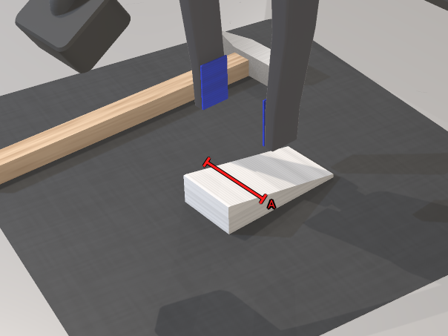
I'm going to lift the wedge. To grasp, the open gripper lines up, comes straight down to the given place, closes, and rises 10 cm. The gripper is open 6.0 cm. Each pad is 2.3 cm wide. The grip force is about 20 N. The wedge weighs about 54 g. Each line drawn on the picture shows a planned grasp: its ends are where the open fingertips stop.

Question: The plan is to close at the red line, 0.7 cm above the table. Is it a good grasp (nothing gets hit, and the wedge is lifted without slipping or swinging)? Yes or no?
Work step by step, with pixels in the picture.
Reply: Open fingertips: (206, 162) and (263, 198)
Way in: a finger hits the wedge at (251, 193).
Answer: No
